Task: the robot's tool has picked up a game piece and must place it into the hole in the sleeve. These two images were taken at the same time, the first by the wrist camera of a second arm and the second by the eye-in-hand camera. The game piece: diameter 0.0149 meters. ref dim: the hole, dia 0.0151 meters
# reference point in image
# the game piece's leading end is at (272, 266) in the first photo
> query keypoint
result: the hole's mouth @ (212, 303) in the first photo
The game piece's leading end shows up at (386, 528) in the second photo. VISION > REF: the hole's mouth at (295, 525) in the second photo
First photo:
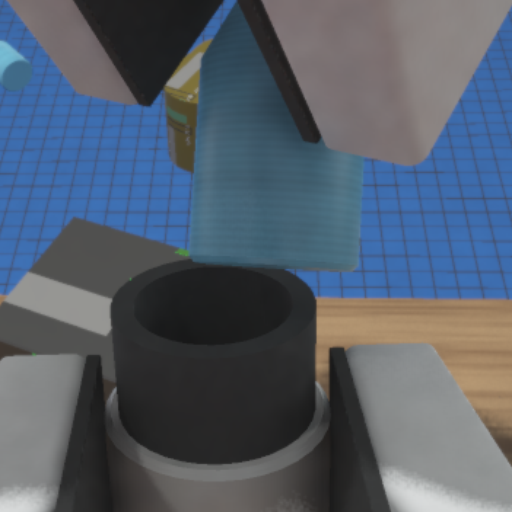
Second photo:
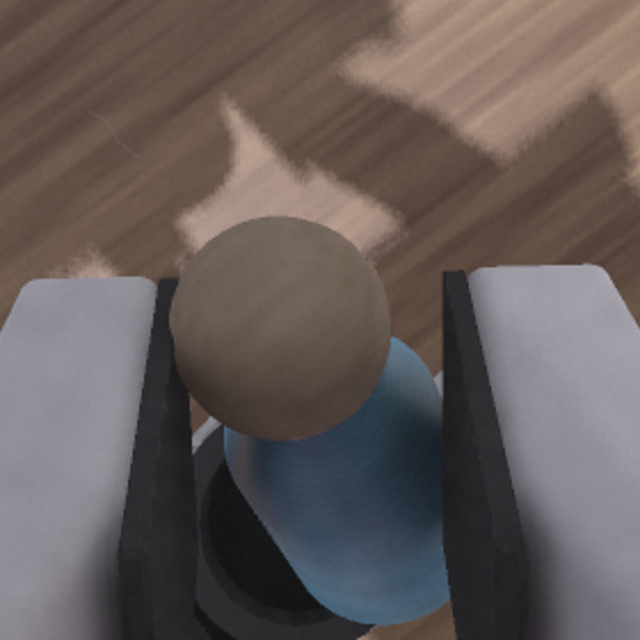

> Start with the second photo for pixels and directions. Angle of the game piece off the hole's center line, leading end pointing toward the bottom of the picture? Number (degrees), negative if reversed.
25

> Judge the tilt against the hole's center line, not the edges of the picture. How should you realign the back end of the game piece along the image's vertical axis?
Tilt it down

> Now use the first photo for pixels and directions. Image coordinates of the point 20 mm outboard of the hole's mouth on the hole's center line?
(204, 101)

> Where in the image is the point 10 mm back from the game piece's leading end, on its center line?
(278, 154)

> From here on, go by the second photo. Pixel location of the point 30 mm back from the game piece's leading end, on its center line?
(286, 339)

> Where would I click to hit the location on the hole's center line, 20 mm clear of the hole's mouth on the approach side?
(291, 544)

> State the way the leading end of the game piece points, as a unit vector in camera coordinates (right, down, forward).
[0.28, 0.58, 0.76]

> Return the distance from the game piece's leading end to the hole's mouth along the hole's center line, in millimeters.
5.9 mm

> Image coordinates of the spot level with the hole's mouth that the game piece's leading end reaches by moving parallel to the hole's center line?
(383, 523)

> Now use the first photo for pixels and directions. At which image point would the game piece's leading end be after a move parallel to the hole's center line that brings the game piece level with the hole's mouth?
(273, 324)

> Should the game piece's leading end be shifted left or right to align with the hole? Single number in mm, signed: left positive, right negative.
5.5

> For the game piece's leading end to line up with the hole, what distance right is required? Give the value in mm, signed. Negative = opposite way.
-5.5
